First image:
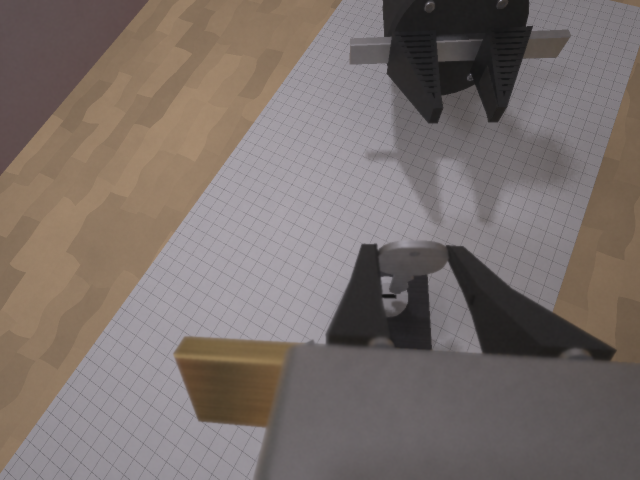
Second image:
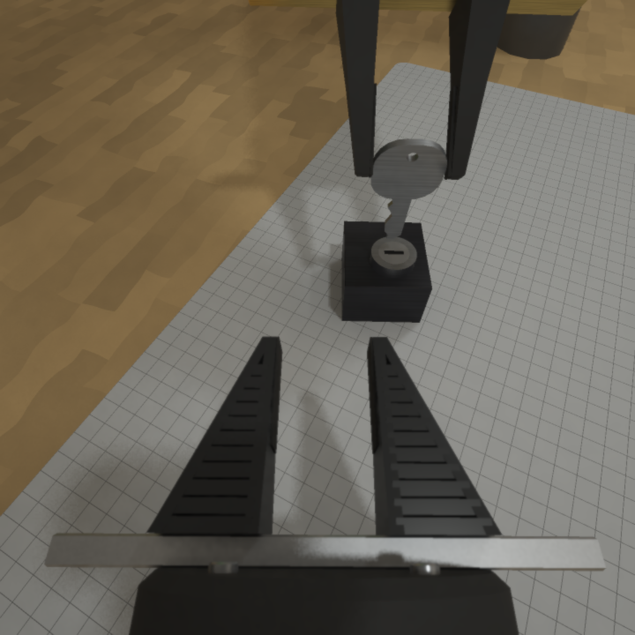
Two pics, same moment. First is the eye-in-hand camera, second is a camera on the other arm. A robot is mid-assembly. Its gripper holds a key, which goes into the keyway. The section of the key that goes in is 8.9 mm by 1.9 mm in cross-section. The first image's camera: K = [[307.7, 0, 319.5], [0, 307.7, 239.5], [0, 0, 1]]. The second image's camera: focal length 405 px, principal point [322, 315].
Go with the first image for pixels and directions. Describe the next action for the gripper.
Tilt the key's back end 9° toward the bottom of the picture, pivoting on its lower end. Move the key 4 mm left. Then slide it straight in.
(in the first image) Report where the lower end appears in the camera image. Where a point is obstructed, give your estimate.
[397, 292]
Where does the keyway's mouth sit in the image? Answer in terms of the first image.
[387, 296]
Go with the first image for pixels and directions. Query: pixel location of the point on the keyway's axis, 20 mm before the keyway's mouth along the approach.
[392, 289]
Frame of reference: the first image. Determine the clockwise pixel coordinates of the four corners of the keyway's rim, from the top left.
[378, 293], [396, 294], [396, 298], [378, 298]
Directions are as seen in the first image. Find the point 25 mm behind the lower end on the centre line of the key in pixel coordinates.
[404, 273]
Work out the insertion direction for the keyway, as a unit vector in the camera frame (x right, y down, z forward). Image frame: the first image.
[0.09, 0.33, 0.94]
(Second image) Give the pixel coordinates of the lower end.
[389, 237]
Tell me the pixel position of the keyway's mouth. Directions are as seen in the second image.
[394, 252]
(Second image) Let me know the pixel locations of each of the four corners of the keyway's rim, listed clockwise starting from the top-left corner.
[384, 250], [403, 250], [404, 254], [384, 254]
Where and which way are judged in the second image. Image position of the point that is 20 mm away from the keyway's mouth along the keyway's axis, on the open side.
[400, 220]
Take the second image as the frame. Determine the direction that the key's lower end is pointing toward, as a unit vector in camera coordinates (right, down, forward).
[-0.02, 0.44, 0.90]
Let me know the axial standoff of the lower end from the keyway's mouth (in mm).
11 mm
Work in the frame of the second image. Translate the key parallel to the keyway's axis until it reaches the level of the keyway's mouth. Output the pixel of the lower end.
[386, 253]
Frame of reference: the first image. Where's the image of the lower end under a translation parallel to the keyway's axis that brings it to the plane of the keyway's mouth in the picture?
[394, 295]
